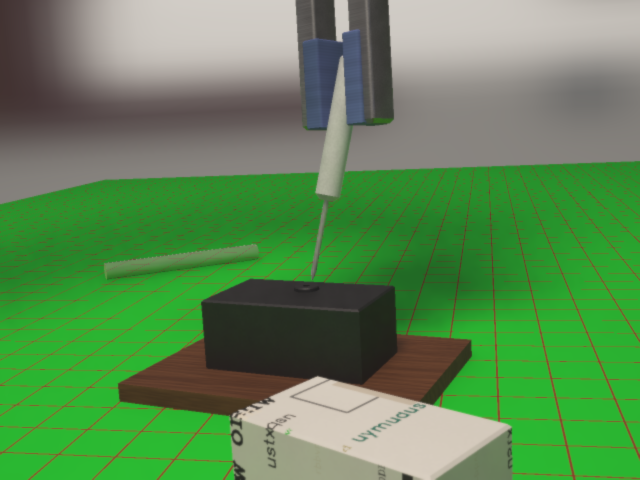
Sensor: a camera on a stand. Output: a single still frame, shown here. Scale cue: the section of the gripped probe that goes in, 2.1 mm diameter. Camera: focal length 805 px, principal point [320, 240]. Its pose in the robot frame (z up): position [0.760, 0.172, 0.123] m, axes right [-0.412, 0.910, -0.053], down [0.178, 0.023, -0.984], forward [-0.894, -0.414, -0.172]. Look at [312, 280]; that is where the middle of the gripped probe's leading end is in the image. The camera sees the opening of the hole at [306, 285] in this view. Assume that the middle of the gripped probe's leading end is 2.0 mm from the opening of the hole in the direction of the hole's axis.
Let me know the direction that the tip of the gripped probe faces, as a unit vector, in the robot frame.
[0.20, -0.16, -0.97]
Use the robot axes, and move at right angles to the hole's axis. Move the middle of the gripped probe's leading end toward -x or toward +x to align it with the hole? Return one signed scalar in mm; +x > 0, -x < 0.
1.0
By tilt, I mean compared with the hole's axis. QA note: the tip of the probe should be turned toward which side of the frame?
Right
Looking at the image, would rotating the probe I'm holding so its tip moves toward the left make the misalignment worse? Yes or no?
Yes
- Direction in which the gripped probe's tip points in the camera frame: [-0.18, 0.98, 0.05]
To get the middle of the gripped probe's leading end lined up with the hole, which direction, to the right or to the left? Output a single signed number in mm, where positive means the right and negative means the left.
-2.3
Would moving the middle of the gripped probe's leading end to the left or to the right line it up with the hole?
Left
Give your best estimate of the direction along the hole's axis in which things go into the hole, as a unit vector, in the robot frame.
[0.00, 0.00, -1.00]
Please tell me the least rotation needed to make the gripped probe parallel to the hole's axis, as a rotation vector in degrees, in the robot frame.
[9, 12, 0]
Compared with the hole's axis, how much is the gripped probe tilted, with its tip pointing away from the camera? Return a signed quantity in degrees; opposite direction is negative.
-7
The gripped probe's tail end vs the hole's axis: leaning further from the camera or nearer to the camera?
Further
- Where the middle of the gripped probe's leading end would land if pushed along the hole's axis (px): [312, 285]
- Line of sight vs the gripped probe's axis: 84°
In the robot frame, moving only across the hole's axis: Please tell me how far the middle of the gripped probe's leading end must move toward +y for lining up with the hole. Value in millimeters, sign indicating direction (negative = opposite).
-2.1
